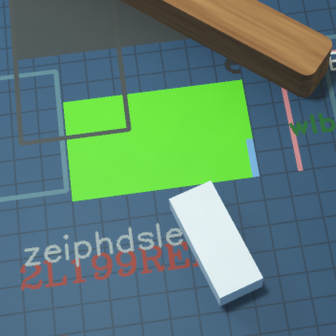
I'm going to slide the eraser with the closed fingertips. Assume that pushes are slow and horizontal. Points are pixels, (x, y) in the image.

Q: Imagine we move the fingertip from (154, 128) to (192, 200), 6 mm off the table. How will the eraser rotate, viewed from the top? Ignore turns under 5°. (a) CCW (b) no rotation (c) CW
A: b
